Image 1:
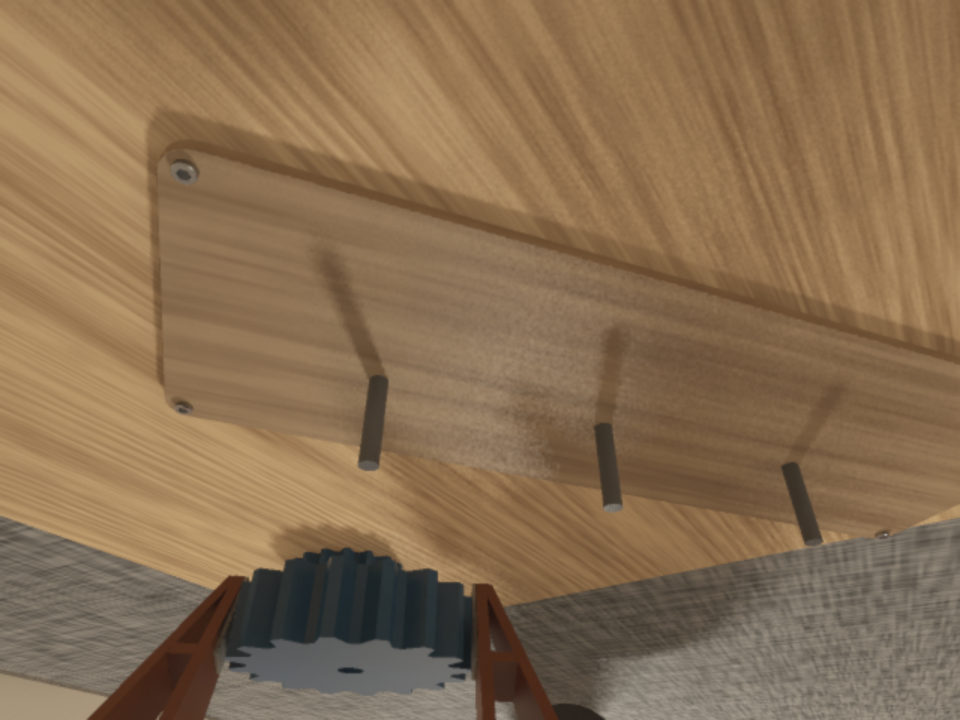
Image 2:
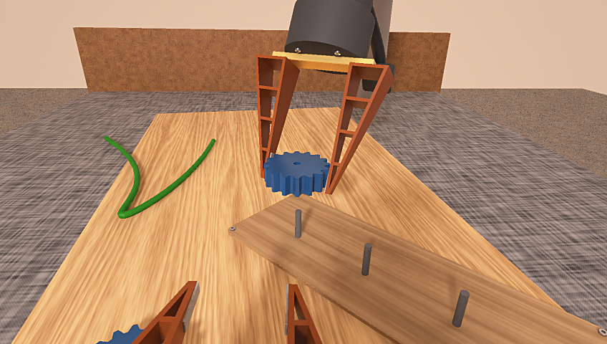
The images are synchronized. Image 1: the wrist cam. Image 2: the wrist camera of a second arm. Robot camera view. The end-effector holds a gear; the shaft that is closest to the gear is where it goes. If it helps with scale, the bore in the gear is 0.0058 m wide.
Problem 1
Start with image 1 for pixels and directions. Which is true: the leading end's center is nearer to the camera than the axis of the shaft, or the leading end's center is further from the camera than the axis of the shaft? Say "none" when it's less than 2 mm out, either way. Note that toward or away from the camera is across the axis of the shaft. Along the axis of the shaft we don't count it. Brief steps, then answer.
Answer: Image 1: leading end at (359, 598), shaft at (368, 466)
Image 2: leading end at (296, 180), shaft at (298, 210)
Let g be the gap along the axis, d the offset away from image 1's camera, and s the offset to the right in image 1
s ≈ 1.6 mm
In image 1 it looks 30.6 mm out along the axis: 0.88 g + 0.47 d = 30.6
In image 2 it looks 24.4 mm out along the axis: 0.85 g - 0.44 d - 0.29 s = 24.4
Solving: g = 32.0 mm, d = 5.2 mm
=> Further
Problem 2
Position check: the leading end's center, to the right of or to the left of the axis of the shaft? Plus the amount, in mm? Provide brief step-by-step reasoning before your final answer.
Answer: Leading end at (359, 598), shaft at (368, 466)
Gap along the axis ≈ 31.9 mm
Pushed straight on, it lands at (373, 475)
Its miss has a component of 6.2 px to the right
Scale that way ≈ 3.87 px/mm
Offset = 6.2 / 3.87 = 1.6 mm
=> Right, 1.6 mm
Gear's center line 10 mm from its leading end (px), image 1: (353, 643)
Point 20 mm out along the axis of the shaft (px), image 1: (359, 540)
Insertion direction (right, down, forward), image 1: [0.01, -0.79, 0.61]
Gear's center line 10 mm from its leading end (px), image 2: (297, 169)
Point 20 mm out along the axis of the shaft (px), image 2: (298, 190)
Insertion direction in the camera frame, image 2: [-0.02, 0.91, 0.42]
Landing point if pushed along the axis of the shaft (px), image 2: (296, 214)
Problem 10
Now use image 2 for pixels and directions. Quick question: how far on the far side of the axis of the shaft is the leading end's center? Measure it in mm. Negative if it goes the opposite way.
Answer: -5.2
